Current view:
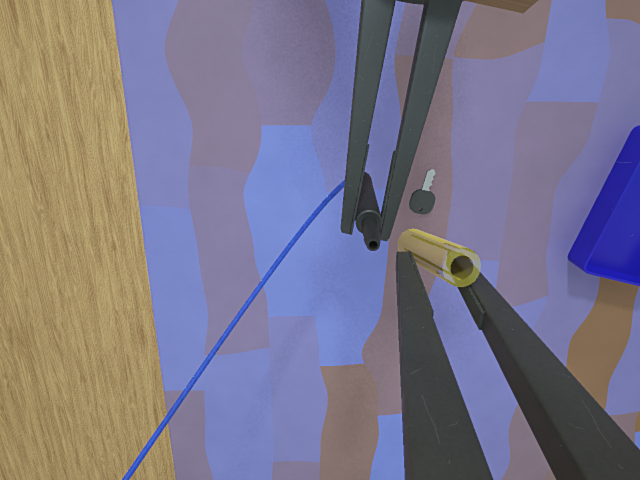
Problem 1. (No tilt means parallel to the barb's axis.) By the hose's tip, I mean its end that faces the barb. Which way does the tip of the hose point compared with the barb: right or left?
Left
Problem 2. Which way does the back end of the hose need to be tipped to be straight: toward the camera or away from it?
The back end needs to be tipped away from the camera.
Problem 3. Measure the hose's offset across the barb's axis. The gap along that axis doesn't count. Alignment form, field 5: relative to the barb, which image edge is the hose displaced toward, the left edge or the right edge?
Right edge
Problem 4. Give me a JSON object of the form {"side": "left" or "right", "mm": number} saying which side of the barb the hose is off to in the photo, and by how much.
{"side": "right", "mm": 14.4}
